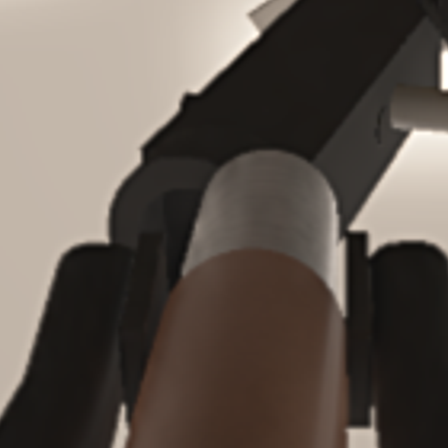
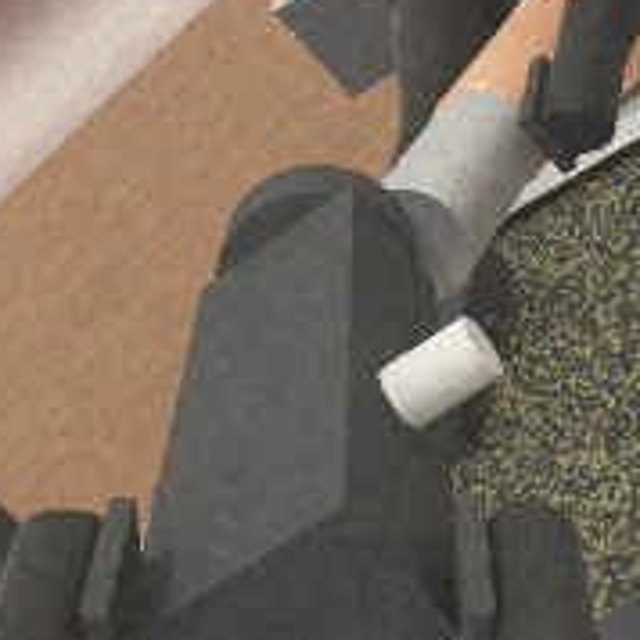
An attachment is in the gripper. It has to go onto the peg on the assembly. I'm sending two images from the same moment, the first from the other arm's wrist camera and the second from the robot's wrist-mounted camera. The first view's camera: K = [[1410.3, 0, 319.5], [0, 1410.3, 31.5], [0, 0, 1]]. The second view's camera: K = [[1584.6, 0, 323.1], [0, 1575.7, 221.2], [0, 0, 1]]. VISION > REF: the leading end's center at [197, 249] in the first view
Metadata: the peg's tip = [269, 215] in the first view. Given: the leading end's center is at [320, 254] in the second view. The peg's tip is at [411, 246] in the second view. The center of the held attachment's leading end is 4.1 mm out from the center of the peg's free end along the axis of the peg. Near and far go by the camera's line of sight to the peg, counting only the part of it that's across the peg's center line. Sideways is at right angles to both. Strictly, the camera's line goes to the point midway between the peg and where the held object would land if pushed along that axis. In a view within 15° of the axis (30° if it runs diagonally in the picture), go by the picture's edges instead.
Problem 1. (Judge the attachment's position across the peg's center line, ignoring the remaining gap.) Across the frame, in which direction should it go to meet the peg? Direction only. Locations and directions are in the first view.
right
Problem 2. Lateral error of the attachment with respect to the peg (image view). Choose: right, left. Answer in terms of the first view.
Left
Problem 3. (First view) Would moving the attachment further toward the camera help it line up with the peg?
Yes
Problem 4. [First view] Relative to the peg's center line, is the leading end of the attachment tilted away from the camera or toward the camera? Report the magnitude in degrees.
Away, 13 degrees
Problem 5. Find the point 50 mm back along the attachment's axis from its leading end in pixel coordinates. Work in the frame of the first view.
[334, 85]
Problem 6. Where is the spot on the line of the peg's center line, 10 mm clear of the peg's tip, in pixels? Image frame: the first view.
[272, 187]
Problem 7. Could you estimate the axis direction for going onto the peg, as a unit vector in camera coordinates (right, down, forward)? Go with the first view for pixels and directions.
[-0.01, 0.20, -0.98]
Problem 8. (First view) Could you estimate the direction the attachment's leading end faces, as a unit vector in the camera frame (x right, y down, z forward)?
[-0.32, 0.34, -0.88]
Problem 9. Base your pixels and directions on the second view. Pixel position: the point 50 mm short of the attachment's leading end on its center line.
[303, 489]
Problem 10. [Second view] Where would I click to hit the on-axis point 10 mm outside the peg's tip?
[383, 286]
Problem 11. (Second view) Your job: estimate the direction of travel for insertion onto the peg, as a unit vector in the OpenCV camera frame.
[0.37, -0.44, 0.82]
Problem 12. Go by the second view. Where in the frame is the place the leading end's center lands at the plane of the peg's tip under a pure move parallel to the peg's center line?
[332, 239]
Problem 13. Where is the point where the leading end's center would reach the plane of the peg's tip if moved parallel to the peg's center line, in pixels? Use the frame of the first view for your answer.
[194, 261]
